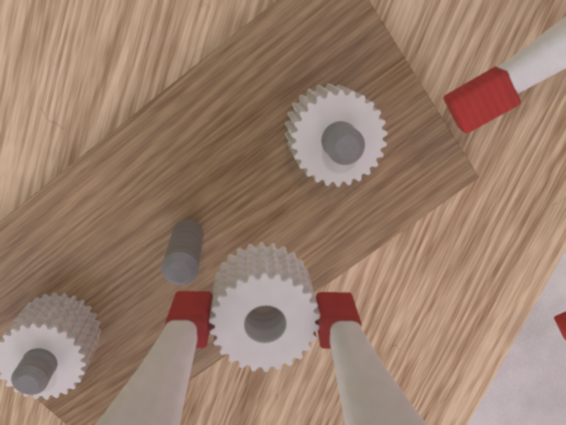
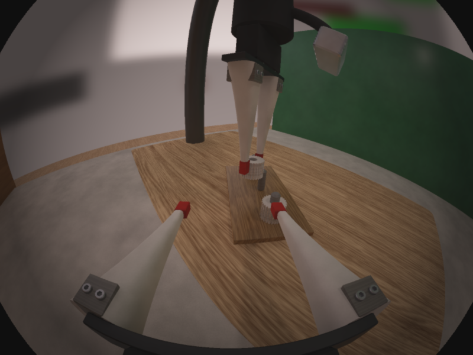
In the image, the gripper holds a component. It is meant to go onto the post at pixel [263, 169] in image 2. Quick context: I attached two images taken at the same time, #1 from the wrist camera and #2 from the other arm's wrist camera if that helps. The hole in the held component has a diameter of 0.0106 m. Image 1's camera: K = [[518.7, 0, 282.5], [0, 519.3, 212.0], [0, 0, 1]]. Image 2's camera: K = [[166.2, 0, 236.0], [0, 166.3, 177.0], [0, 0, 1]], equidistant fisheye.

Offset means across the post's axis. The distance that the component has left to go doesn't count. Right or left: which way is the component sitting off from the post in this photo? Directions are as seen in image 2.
left
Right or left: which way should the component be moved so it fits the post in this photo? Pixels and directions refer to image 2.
right
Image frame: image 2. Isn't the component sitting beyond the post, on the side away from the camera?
No
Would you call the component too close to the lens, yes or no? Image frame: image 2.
Yes
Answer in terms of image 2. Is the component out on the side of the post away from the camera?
No
